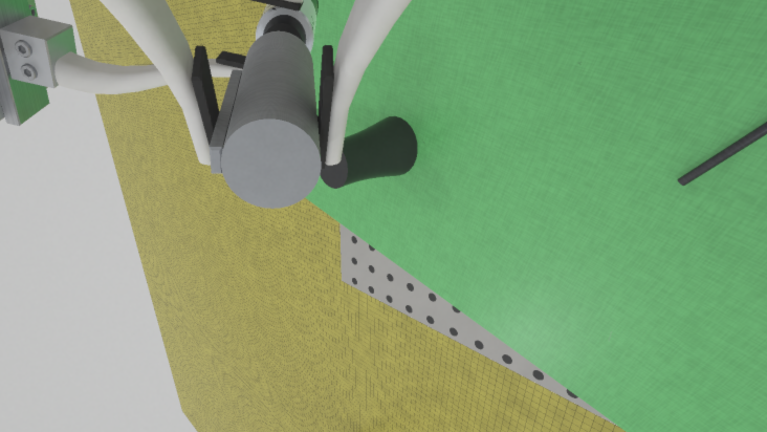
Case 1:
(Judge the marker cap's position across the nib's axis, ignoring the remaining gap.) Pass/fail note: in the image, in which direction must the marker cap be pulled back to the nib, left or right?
Left
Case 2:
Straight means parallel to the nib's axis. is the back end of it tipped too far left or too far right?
right
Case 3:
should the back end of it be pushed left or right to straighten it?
left
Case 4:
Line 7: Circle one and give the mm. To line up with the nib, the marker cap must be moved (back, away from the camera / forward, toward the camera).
Back, away from the camera, 2.4 mm
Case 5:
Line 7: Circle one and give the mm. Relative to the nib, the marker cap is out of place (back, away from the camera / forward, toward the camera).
Forward, toward the camera, 2.4 mm
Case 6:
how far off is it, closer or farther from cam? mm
closer, 2.4 mm
